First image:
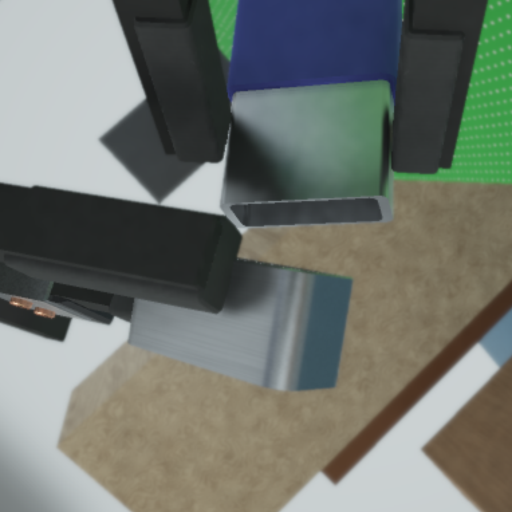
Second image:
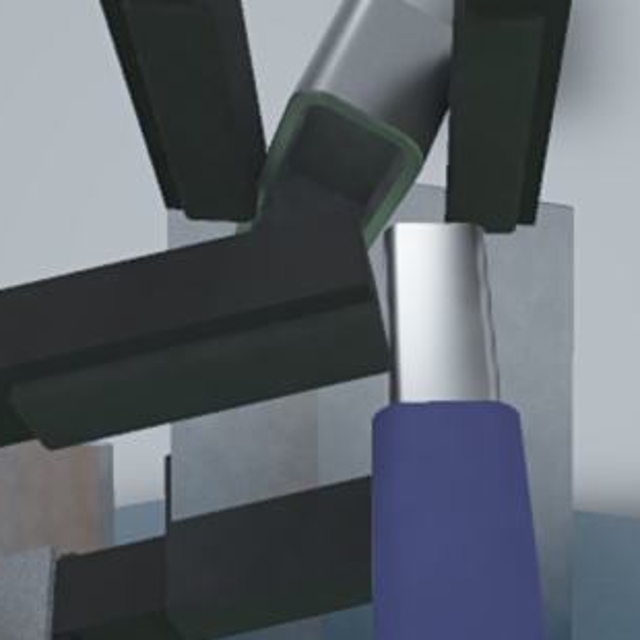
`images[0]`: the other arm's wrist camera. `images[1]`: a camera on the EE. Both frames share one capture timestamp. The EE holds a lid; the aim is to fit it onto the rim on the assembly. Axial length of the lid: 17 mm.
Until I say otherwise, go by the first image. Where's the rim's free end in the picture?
(306, 213)

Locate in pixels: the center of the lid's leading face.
(244, 259)

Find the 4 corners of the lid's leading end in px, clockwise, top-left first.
(133, 240), (203, 251), (364, 279), (300, 270)

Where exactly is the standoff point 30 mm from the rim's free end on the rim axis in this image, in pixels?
(295, 376)

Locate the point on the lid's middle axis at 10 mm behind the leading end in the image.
(234, 321)

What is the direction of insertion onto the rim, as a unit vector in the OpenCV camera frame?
[0.04, -0.92, 0.39]

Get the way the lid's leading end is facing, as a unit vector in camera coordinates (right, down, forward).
[0.16, -0.99, 0.01]

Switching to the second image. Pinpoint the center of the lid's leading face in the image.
(319, 204)

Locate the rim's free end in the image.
(430, 328)

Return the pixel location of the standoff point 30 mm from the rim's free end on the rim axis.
(421, 163)

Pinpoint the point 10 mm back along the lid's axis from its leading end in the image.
(349, 142)

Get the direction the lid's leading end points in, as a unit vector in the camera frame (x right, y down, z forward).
[-0.31, 0.82, -0.48]

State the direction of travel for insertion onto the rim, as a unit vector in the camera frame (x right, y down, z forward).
[0.04, 0.75, -0.66]

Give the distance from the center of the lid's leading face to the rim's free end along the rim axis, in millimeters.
14

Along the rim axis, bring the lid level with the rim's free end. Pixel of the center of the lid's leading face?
(315, 288)

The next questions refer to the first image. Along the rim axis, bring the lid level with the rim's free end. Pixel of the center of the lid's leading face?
(252, 181)

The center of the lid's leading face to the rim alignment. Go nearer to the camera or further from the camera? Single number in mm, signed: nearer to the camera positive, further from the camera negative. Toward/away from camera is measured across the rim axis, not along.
-10

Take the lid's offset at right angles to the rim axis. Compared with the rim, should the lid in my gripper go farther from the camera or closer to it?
It should go farther from the camera.

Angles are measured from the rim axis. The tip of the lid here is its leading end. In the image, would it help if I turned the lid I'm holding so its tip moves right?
No

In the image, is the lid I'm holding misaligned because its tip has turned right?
Yes

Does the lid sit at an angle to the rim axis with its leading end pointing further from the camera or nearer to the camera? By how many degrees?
22.7° nearer

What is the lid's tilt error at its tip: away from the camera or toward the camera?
The tip is off by 22.7° toward the camera.

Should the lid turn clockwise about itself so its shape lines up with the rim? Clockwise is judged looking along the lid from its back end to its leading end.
Yes

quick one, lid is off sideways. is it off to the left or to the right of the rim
to the left

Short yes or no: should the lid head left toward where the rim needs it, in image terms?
No

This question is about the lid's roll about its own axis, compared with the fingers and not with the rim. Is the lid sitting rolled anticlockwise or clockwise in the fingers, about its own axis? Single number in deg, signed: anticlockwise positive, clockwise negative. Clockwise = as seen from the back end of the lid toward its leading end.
21.4
